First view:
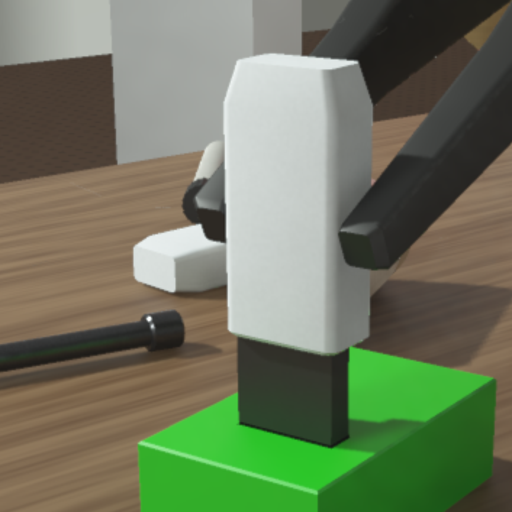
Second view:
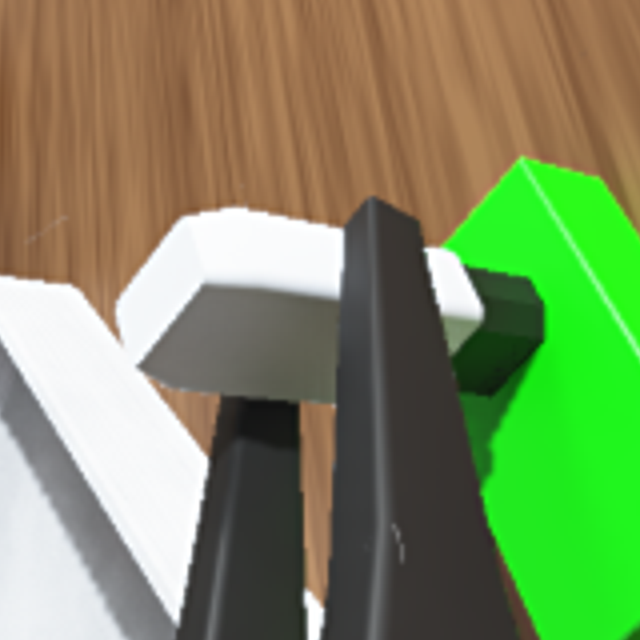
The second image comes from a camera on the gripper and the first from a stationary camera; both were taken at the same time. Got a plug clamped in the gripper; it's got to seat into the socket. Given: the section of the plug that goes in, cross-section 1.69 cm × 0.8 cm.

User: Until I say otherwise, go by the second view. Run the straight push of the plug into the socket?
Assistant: Yes. It's lined up and straight, so push it straight in.
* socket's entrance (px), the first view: (298, 427)
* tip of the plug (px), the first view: (298, 426)
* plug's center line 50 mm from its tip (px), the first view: (297, 98)
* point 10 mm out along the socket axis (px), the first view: (298, 366)
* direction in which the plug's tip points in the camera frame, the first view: [0.01, 0.93, 0.36]
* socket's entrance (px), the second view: (503, 342)
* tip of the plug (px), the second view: (503, 342)
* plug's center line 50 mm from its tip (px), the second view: (197, 297)
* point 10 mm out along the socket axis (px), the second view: (451, 334)
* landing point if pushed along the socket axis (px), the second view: (504, 342)
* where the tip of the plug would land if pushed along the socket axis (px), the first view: (298, 427)
